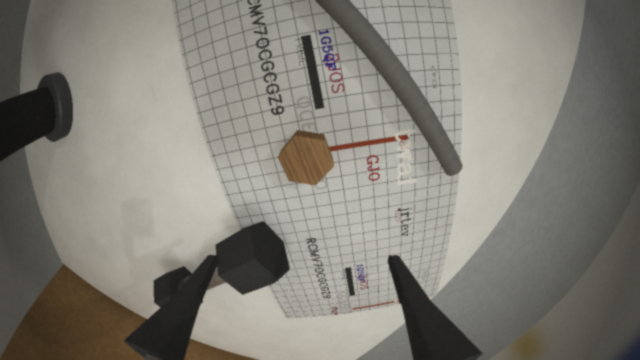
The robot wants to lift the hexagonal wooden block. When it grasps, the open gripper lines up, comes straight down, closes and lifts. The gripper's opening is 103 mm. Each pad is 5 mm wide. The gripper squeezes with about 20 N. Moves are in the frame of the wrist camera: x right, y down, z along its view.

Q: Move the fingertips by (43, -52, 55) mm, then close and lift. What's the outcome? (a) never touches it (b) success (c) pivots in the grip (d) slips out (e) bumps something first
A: e
